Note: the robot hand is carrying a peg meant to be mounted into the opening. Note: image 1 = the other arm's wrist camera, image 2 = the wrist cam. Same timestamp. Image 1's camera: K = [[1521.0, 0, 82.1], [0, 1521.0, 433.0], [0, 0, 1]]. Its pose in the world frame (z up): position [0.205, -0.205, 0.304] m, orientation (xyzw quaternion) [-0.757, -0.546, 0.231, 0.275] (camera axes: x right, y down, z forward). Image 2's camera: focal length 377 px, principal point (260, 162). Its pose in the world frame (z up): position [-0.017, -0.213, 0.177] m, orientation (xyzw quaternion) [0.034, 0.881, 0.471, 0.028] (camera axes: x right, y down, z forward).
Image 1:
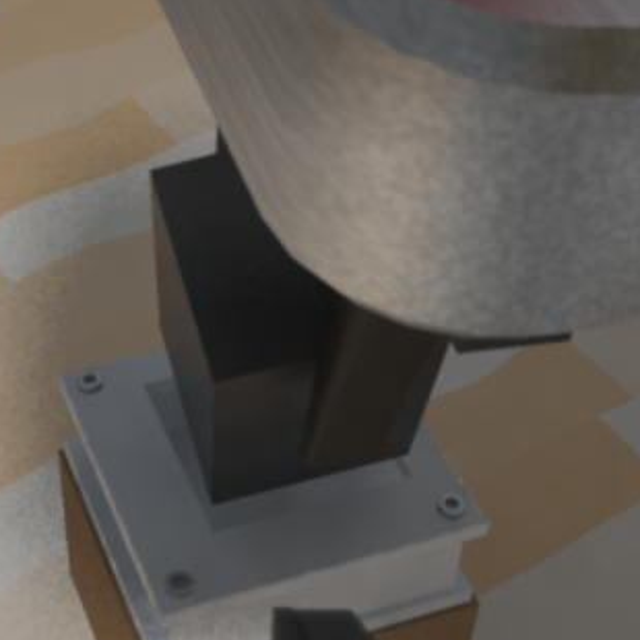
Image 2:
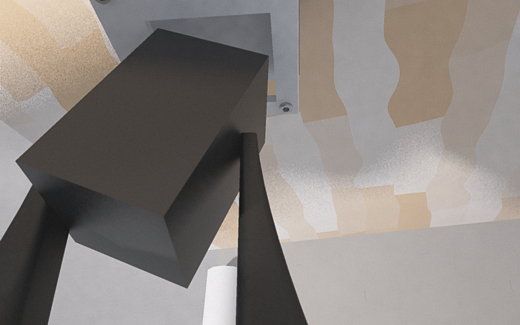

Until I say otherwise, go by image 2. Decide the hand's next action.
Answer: Swing the peg's rear end 21 deg right and 3 deg farther from the camera, pivoting on its tip. Roll it 5 deg counterclockwise, as seen from its rear end. Shift the peg 1 mm closer to the camera. Then guide it straight in.
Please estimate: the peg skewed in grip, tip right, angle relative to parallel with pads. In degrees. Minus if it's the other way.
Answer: 22
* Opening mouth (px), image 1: (273, 429)
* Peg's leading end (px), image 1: (281, 389)
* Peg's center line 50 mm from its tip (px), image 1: (294, 280)
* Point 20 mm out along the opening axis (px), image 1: (278, 361)
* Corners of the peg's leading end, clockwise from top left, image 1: (159, 326), (347, 278), (408, 455), (211, 505)
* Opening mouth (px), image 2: (217, 65)
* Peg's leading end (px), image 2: (215, 89)
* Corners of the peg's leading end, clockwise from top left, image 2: (157, 27), (269, 55), (265, 142), (175, 115)
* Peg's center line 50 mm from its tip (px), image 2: (139, 192)
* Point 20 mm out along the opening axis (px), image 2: (213, 104)
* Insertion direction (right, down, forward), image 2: [0.02, -0.83, 0.56]
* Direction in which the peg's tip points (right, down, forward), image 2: [0.37, -0.71, 0.60]
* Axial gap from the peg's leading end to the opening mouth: 12 mm
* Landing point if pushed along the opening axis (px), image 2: (218, 67)
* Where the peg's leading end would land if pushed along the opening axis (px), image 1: (278, 428)
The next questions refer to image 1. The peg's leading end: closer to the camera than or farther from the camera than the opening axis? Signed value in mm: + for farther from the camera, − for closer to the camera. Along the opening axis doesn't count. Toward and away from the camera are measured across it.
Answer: 0
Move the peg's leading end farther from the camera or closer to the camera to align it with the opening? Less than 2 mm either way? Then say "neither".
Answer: neither
